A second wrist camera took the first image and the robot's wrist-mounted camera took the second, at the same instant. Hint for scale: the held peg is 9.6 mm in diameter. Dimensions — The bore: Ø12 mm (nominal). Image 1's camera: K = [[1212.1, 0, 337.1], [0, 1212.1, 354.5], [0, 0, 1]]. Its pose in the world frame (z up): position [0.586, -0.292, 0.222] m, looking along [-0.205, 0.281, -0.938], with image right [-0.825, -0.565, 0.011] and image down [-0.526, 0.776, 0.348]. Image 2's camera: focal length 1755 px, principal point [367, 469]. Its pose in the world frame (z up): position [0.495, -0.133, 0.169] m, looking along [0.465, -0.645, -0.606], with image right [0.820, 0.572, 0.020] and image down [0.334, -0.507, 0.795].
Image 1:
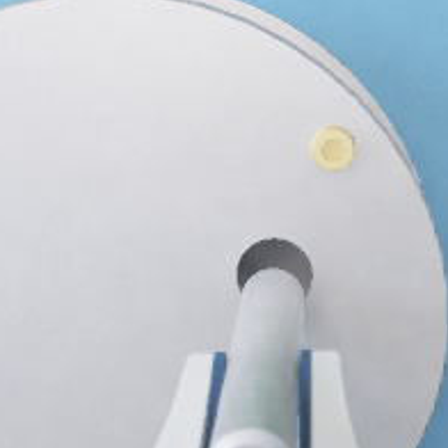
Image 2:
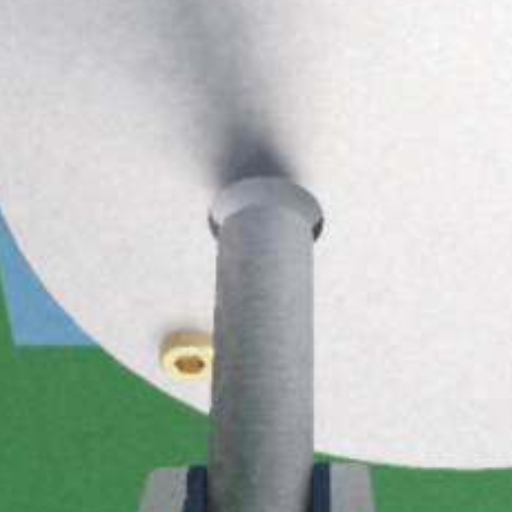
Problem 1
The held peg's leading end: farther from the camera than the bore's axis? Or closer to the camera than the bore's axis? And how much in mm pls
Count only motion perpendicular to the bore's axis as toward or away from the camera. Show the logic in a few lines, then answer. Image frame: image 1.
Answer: Image 1: tip at [273, 296], bore at [274, 275]
Image 2: tip at [265, 230], bore at [266, 220]
Let g be the gap along the axis, d the offset away from image 1's camera, and s the offset to the right in image 1
s ≈ 0.2 mm
In image 1 it looks 3.2 mm out along the axis: 0.29 g + 0.96 d = 3.2
In image 2 it looks 1.0 mm out along the axis: 0.7 g - 0.71 d - 0.06 s = 1.0
Solving: g = 3.7 mm, d = 2.2 mm
=> 2.2 mm farther
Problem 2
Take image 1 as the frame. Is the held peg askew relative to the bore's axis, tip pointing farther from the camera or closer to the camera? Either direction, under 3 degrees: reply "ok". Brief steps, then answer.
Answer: Tip at [273, 296]
50 mm back along its center line: [256, 426]
If it were straight, that would be at [256, 426]
The difference has a component of 0.0 px closer to the camera
At about 7.9 px/mm, that's 0.0 / 7.9 = 0.0 mm
Its back end leans asin(0.0 / 50) = 0° that way
=> ok
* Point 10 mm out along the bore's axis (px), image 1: [272, 294]
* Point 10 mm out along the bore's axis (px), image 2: [264, 291]
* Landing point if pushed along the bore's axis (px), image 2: [266, 204]
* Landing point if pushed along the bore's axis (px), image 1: [274, 289]
